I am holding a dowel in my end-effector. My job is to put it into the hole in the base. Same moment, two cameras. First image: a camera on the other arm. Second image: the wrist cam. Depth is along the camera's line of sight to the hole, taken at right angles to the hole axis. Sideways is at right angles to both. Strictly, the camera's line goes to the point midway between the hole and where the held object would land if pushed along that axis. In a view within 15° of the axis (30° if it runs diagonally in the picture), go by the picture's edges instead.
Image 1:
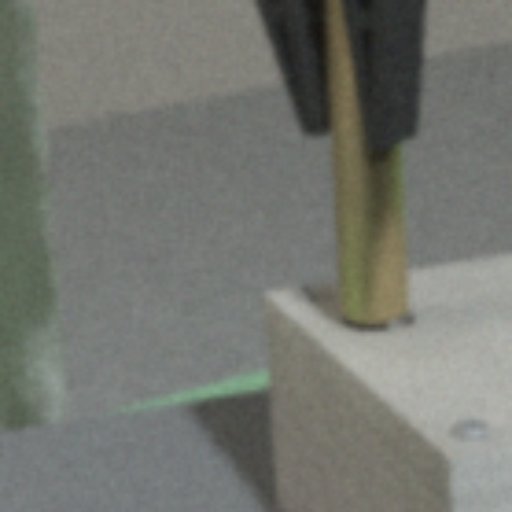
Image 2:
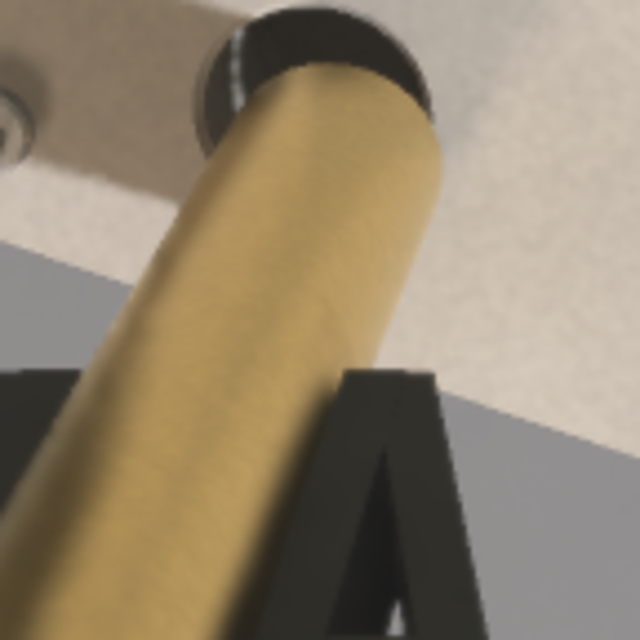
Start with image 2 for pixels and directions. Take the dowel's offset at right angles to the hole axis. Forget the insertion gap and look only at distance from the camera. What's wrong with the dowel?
Too far from the camera.

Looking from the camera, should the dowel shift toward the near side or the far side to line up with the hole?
Near side

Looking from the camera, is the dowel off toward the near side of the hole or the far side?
Far side

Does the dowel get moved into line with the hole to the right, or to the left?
left

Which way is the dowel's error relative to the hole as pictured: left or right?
Right
